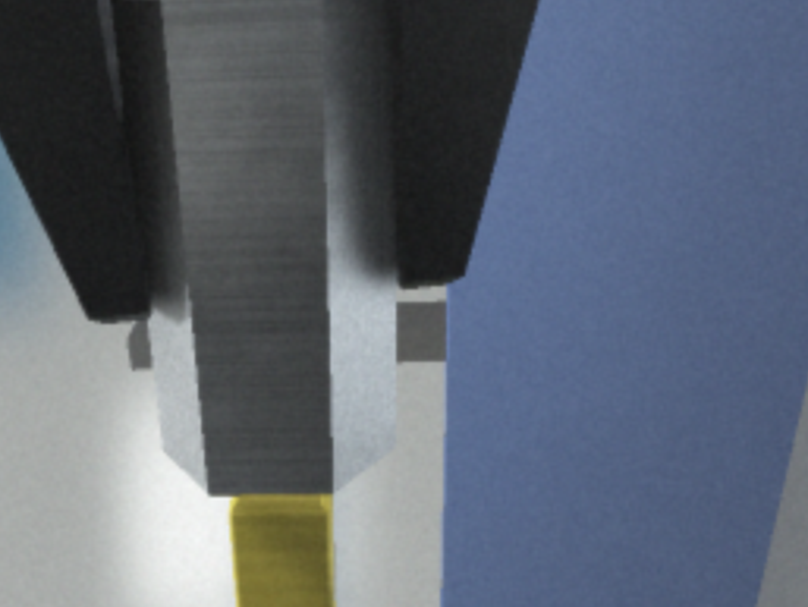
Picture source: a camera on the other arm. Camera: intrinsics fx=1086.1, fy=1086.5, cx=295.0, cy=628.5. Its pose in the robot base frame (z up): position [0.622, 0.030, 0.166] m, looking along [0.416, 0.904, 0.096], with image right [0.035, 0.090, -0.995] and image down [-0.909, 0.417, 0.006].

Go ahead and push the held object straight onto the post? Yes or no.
Yes. It's lined up and straight, so push it straight on.

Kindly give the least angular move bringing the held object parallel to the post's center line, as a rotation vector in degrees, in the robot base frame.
[0, 0, 0]

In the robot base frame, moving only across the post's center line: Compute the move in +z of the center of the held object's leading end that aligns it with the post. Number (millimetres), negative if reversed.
-0.1

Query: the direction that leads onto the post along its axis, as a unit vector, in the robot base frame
[-0.53, 0.85, 0.01]

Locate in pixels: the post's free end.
(280, 483)

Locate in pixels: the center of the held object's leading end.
(278, 452)

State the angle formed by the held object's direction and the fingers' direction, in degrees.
3 degrees

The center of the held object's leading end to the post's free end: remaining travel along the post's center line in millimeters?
3.2 mm

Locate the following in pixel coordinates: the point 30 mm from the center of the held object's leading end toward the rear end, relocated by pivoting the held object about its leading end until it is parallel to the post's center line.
(258, 99)

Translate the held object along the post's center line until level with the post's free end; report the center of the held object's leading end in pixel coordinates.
(280, 483)

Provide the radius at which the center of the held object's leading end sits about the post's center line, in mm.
0.1 mm
